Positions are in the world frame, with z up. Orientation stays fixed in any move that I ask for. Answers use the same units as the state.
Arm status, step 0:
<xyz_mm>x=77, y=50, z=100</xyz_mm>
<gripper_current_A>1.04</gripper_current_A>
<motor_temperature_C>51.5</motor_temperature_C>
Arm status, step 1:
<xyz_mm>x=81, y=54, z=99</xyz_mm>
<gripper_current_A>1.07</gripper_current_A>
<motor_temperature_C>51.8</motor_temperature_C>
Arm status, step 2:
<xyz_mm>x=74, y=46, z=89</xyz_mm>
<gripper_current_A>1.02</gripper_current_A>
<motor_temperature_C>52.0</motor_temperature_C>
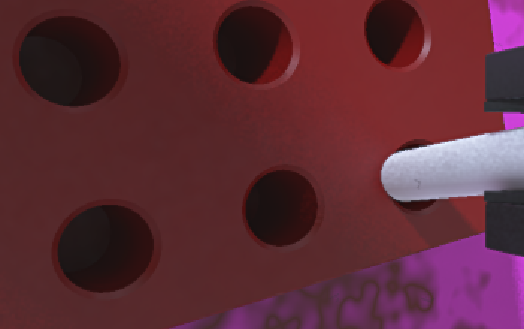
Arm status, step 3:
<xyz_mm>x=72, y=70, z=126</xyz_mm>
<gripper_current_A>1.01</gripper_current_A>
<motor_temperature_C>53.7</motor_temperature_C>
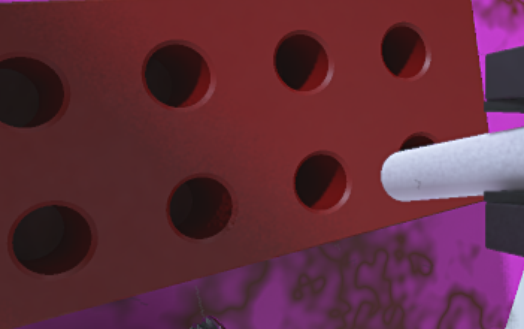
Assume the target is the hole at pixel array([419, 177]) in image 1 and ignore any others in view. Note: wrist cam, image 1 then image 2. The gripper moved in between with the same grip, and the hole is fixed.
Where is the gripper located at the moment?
x=72, y=70, z=126

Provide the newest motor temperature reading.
53.7 C

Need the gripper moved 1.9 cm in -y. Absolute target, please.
x=72, y=51, z=126

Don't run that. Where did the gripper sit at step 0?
x=77, y=50, z=100
